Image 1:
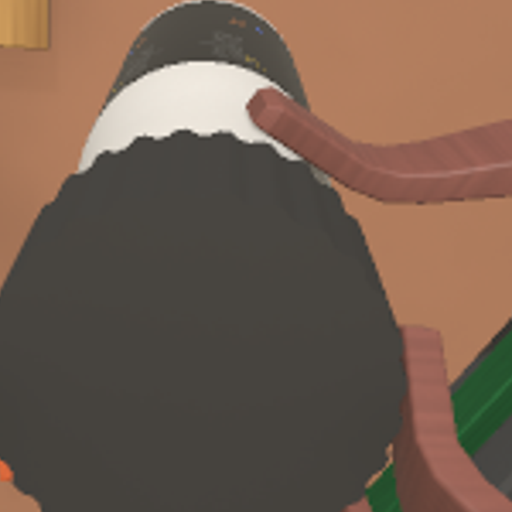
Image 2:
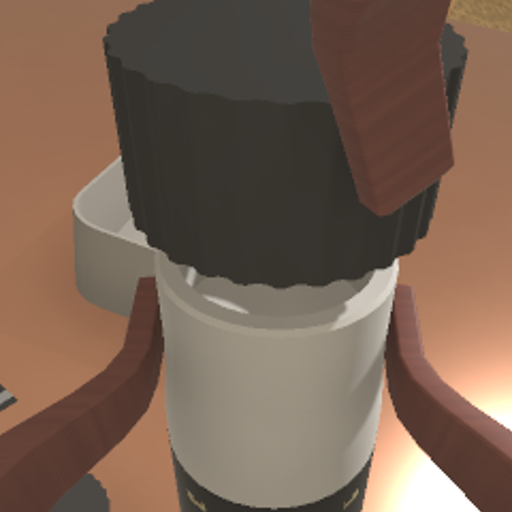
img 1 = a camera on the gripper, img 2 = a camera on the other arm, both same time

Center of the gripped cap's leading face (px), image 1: [198, 307]
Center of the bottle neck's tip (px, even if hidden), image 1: [199, 280]
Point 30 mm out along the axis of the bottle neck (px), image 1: [194, 378]
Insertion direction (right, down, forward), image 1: [-0.03, -0.46, 0.89]
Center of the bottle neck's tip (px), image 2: [277, 250]
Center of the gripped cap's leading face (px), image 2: [282, 195]
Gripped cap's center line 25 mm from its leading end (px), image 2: [286, 33]
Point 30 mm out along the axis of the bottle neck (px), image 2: [281, 77]
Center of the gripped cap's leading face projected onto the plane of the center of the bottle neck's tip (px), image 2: [280, 249]
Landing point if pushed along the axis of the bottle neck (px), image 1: [200, 276]

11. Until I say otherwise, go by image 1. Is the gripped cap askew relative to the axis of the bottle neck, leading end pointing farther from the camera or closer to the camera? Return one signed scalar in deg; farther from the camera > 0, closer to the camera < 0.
0
